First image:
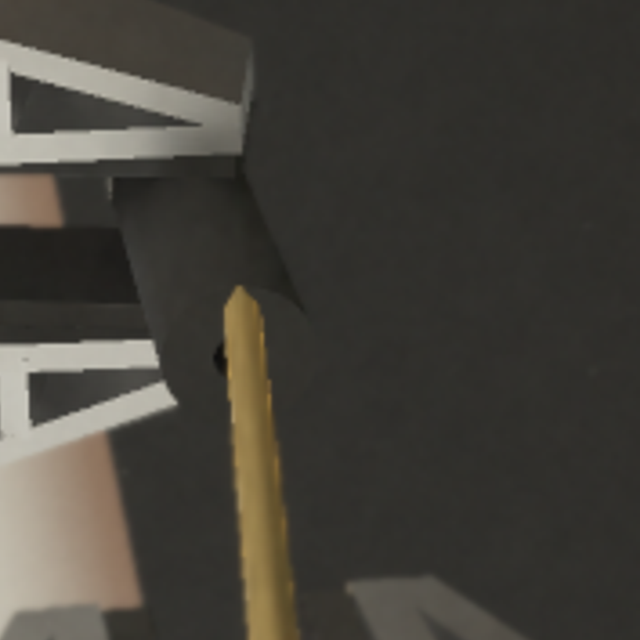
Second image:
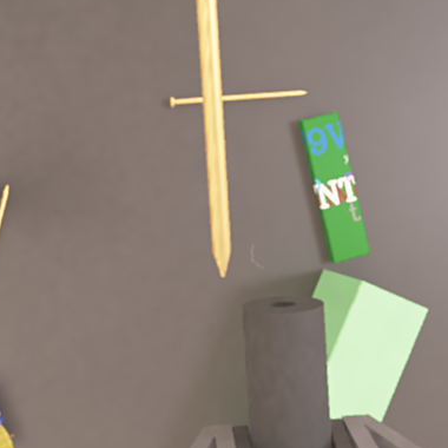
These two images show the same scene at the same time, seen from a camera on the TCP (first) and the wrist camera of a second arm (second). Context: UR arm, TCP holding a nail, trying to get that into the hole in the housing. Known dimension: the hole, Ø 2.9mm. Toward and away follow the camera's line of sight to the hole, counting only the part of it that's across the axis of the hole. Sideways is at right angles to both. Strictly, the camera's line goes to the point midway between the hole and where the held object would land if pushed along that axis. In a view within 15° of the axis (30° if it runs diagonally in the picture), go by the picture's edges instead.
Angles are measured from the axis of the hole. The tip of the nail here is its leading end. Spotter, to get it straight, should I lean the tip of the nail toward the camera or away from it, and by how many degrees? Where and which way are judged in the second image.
Toward the camera, 7°
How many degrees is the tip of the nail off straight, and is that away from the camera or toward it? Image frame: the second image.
7°, away from the camera
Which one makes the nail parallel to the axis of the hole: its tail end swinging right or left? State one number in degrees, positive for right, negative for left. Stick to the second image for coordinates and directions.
-1
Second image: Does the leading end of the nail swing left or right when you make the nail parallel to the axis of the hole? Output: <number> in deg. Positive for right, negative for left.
1
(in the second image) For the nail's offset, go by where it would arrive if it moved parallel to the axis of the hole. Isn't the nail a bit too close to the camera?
Yes
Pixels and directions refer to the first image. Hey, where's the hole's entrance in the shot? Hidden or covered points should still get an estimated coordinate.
(239, 357)
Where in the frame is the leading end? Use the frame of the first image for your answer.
(239, 287)
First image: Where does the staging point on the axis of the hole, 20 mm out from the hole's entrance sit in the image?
(313, 562)
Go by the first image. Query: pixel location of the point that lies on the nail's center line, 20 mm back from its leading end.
(259, 493)
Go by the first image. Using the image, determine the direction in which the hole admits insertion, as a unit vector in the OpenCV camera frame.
[-0.03, -0.33, 0.94]
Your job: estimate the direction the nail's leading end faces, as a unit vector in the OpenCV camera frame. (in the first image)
[0.10, -0.33, 0.94]
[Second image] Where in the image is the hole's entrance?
(282, 304)
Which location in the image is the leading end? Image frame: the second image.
(223, 276)
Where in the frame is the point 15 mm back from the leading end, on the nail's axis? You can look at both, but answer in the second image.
(214, 136)
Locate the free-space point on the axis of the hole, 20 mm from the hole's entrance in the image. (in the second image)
(270, 117)
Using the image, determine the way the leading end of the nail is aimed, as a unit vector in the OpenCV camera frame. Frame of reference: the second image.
[0.07, 0.97, 0.22]
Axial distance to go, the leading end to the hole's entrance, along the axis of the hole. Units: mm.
3.5 mm
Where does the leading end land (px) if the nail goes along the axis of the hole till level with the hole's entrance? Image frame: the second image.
(225, 309)
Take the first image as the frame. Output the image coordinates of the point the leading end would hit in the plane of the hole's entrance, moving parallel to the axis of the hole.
(228, 258)
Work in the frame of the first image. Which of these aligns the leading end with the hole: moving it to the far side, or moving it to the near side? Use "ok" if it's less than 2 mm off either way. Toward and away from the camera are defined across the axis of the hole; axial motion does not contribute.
Far side
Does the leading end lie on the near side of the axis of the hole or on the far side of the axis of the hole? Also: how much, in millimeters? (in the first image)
6.1 mm to the near side
